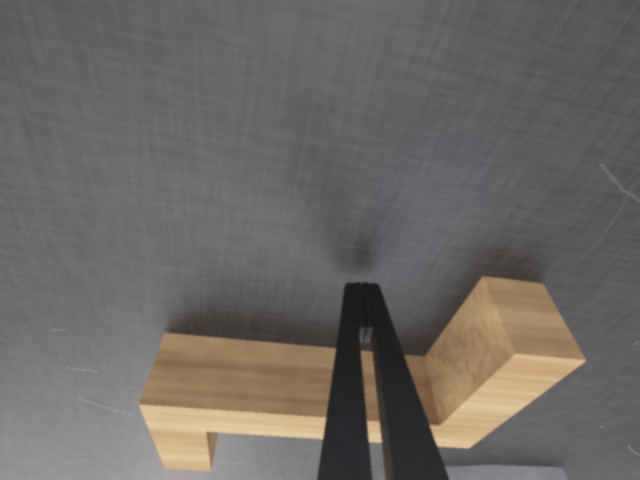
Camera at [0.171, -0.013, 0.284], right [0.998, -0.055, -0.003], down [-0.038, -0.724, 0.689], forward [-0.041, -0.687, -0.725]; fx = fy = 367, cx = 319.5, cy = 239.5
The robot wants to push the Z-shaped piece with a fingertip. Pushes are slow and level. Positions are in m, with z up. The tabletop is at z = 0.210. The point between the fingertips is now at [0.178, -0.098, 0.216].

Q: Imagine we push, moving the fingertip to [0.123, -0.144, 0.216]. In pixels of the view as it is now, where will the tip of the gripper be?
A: [216, 369]

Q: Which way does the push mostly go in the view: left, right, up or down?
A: left

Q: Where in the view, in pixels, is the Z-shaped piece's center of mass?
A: [321, 392]

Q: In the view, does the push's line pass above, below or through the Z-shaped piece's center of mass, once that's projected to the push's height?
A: Above it

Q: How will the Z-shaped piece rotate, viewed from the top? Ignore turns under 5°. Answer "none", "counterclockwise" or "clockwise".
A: counterclockwise
